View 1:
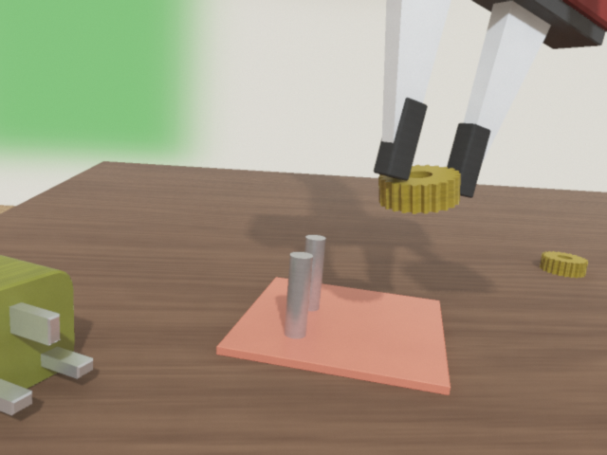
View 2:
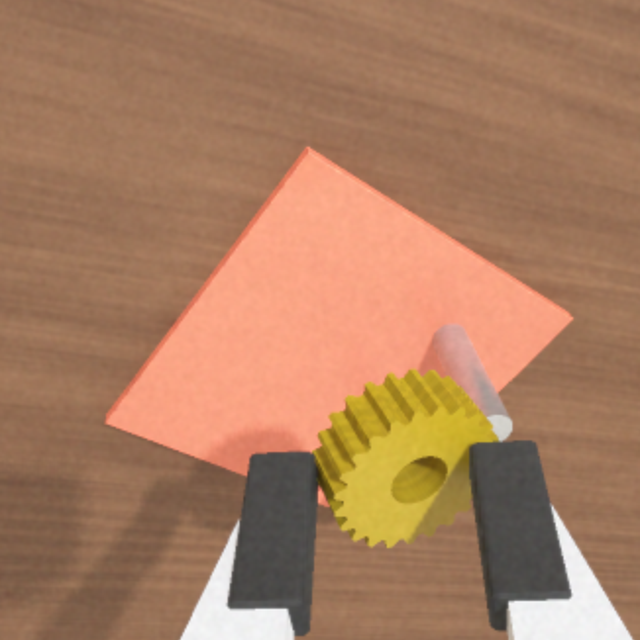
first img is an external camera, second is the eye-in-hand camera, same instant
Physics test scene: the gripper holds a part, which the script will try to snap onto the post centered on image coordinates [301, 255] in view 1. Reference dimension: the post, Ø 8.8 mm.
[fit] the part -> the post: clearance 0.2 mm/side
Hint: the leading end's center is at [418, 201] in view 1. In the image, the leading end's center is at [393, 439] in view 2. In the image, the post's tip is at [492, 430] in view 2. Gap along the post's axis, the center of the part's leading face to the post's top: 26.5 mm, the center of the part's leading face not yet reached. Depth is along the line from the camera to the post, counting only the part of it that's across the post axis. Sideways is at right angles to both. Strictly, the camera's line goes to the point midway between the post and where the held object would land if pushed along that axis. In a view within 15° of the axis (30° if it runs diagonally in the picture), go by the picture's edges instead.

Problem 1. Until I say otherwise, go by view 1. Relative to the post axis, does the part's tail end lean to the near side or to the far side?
near side
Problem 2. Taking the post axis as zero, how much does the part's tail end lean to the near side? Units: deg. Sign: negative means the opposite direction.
8
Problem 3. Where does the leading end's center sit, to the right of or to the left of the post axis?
right
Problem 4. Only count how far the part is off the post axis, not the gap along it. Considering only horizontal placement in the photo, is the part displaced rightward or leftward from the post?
It's displaced rightward.
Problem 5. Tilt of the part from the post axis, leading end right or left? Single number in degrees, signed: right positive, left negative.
8
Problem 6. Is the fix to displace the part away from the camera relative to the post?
Yes
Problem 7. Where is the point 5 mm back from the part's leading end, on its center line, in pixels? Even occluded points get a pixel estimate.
[418, 187]
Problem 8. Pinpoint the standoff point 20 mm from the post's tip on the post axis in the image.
[305, 203]
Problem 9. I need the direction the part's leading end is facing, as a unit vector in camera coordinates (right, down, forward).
[0.08, 0.93, 0.35]
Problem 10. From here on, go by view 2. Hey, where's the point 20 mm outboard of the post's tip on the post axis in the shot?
[527, 504]
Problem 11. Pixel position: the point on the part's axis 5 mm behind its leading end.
[406, 460]
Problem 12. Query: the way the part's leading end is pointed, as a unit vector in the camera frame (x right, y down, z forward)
[-0.36, -0.49, 0.79]
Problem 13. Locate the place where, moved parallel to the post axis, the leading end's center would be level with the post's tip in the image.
[360, 337]
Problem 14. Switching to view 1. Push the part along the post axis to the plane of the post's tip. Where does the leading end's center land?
[409, 273]
